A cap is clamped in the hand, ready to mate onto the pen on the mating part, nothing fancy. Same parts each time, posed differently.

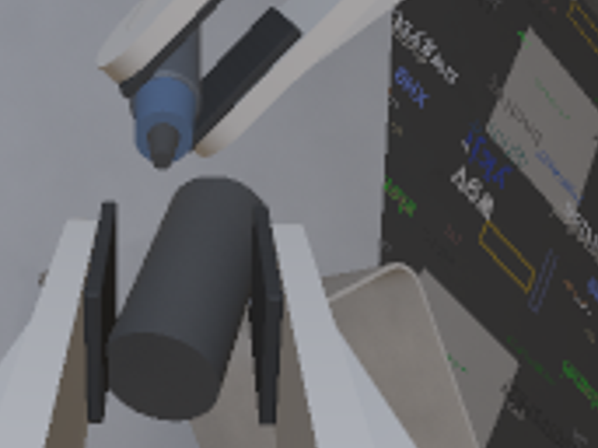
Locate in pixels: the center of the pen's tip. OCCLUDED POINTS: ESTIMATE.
(162, 161)

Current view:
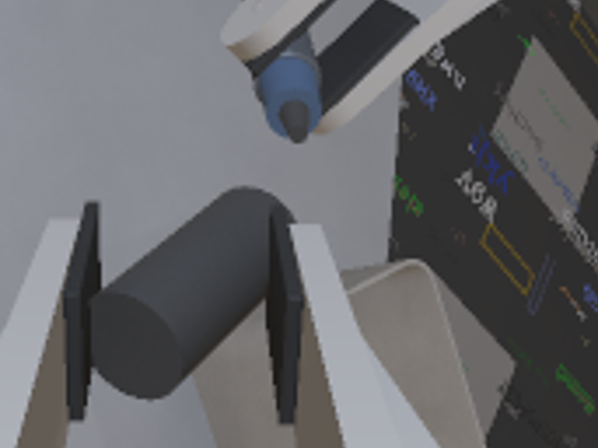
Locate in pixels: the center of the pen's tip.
(298, 135)

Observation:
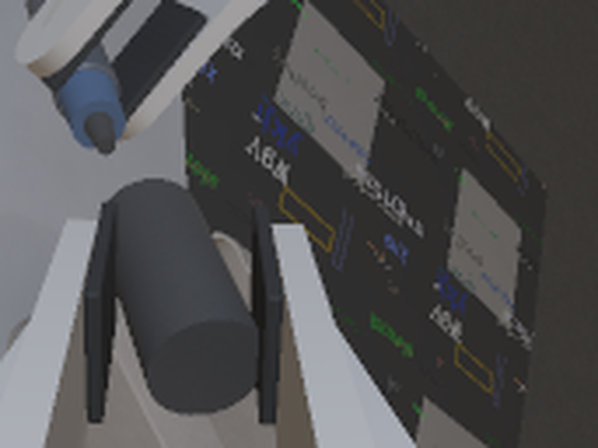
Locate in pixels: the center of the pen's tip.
(106, 146)

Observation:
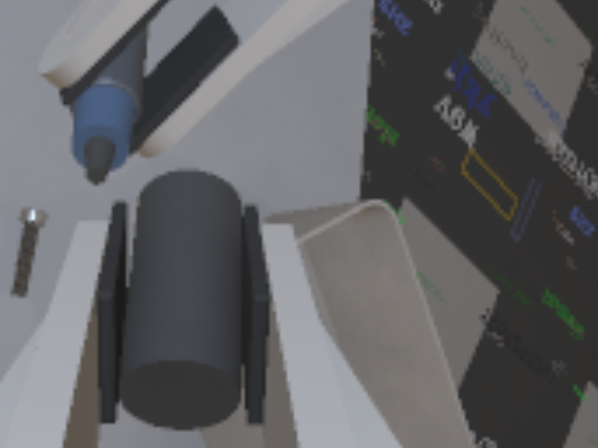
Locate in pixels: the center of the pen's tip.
(96, 176)

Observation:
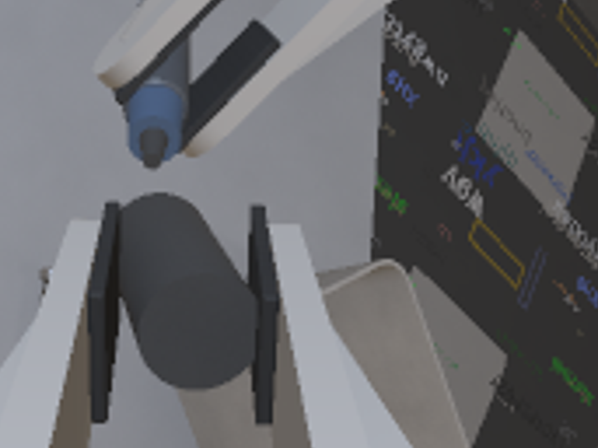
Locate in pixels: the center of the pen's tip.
(152, 161)

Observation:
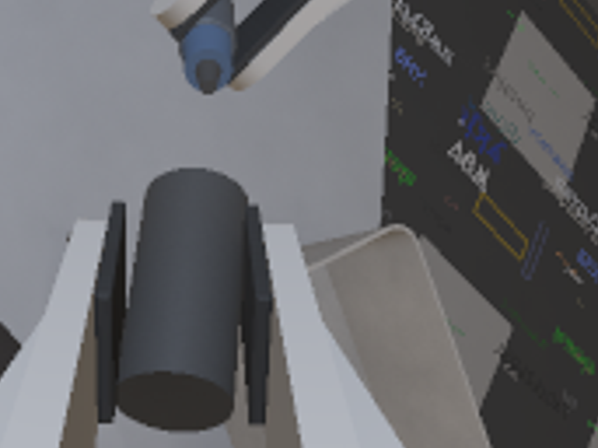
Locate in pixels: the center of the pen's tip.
(208, 87)

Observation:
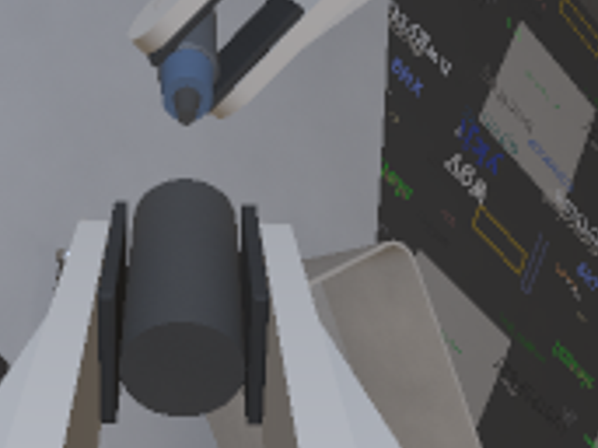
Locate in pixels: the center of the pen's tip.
(186, 117)

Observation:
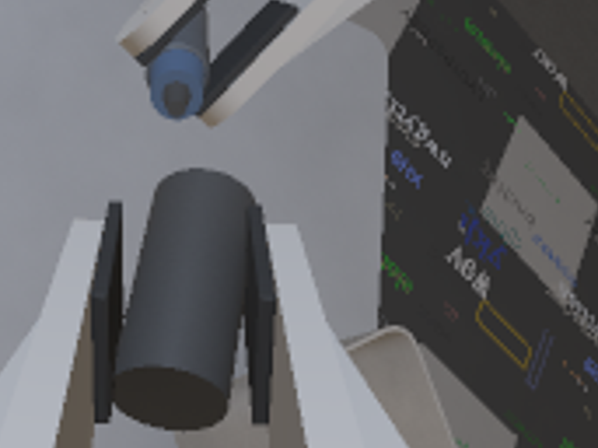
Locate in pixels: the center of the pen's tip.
(176, 109)
